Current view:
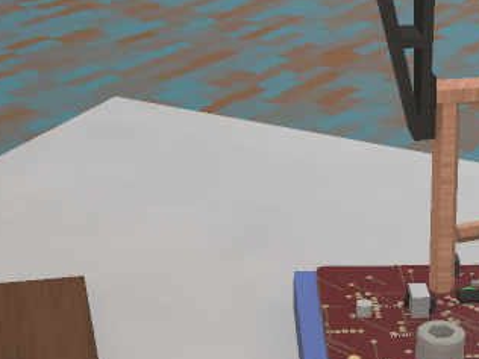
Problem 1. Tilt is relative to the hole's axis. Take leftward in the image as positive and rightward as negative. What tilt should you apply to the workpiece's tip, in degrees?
2.5°

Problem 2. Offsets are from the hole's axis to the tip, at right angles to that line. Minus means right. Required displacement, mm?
-0.9 mm

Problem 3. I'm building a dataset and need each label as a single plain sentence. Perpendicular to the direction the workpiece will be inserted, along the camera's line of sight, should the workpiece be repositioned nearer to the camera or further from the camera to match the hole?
It should be repositioned nearer to the camera.

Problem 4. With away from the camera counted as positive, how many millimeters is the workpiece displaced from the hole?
4.9 mm
